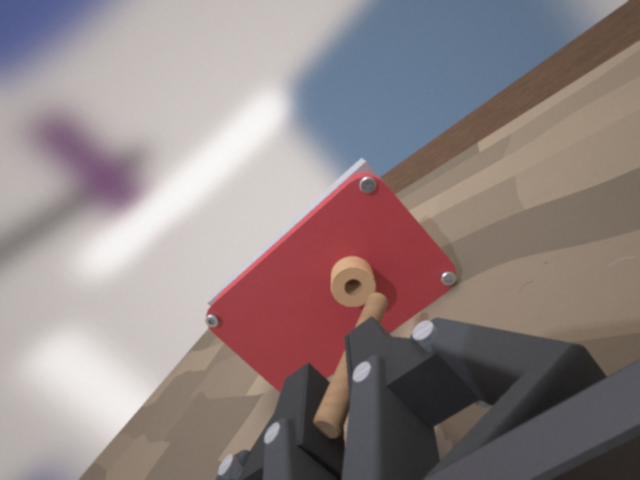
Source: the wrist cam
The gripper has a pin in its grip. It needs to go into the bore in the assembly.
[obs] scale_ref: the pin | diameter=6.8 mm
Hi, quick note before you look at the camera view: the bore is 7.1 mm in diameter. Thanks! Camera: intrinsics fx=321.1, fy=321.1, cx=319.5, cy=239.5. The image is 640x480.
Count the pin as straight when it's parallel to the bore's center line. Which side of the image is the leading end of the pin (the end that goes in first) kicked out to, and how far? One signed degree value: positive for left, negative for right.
-22°
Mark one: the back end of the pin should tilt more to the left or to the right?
right
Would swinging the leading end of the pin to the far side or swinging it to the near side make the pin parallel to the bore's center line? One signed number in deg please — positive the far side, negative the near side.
7
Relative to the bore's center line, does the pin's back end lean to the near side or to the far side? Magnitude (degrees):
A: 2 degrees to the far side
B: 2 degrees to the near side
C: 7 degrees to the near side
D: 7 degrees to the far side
D
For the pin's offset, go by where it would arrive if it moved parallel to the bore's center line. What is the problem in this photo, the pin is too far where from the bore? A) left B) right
B
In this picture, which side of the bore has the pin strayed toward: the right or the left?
It has strayed toward the right.
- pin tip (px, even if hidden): [378, 299]
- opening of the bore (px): [353, 287]
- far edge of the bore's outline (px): [355, 295]
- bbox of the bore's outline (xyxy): [344, 279, 362, 295]
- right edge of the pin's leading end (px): [386, 300]
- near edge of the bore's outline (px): [351, 279]
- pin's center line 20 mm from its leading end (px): [362, 340]
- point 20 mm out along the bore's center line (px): [356, 313]
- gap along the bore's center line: 13.7 mm
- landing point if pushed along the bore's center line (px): [373, 283]
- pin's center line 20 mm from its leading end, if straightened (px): [387, 332]
